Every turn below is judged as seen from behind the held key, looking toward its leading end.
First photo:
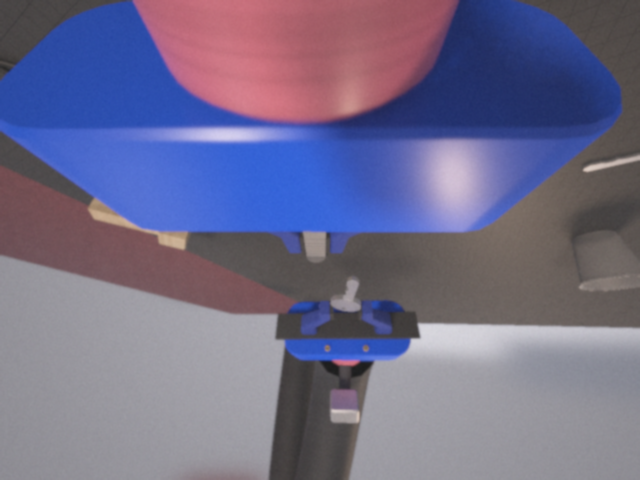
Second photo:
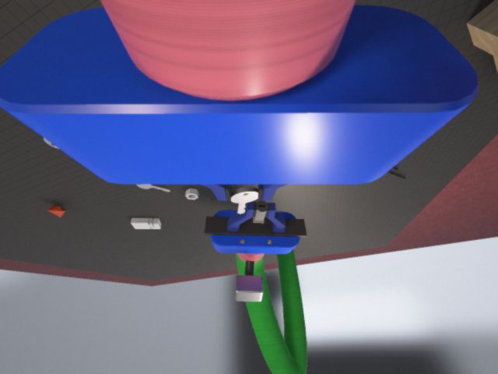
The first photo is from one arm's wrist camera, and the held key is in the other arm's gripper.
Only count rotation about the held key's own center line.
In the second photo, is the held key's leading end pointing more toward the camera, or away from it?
away
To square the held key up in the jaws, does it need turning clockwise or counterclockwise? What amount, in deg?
clockwise, 10°
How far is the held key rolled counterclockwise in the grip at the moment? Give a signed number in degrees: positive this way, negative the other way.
10
